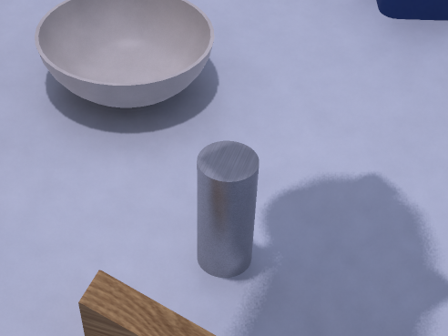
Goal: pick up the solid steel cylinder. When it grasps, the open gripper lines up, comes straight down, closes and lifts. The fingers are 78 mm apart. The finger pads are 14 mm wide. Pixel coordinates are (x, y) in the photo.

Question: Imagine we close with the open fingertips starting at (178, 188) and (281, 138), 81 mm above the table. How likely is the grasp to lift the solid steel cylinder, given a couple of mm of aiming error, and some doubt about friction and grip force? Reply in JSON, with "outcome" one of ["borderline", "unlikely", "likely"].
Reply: {"outcome": "likely"}
